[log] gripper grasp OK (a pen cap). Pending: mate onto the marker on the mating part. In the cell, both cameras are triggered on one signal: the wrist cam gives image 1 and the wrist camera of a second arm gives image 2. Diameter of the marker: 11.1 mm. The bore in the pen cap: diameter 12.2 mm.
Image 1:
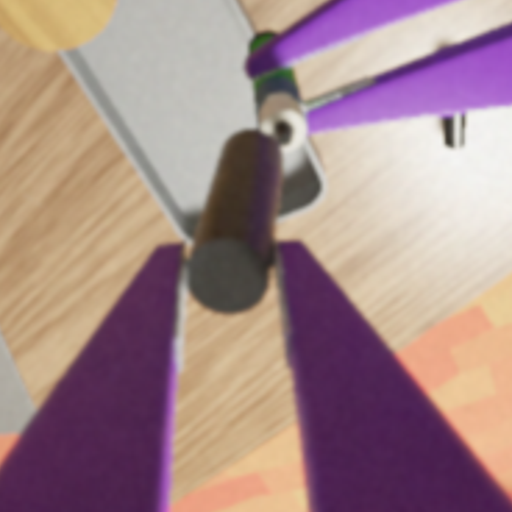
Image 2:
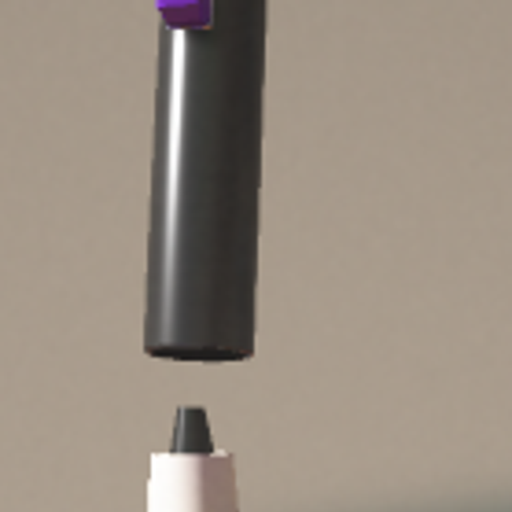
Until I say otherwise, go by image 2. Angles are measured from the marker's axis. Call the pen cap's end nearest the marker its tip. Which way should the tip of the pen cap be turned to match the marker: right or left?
Right
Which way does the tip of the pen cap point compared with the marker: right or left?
Left
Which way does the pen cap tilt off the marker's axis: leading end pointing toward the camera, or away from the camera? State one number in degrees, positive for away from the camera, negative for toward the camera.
-5
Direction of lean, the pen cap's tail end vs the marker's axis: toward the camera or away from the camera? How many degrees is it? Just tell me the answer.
Away, 5°
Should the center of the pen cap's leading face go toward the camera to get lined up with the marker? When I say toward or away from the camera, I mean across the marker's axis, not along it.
Yes
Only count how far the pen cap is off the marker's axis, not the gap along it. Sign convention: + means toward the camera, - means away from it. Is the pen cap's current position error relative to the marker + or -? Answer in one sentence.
The error is -.
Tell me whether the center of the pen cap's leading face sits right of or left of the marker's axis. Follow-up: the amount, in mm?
Right, 1.1 mm
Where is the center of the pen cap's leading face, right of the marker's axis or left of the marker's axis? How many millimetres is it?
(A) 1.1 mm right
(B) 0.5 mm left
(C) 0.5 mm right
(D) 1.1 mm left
A
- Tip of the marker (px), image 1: [285, 140]
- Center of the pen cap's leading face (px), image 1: [251, 158]
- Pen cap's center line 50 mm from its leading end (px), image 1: [229, 267]
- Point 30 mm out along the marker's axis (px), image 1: [296, 198]
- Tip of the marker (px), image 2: [190, 407]
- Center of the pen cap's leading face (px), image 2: [198, 354]
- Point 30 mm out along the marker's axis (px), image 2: [184, 166]
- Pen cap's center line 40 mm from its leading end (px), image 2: [210, 65]
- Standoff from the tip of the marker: 6.8 mm
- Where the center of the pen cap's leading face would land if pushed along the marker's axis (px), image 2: [199, 407]
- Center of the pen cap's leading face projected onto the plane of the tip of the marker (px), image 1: [250, 146]
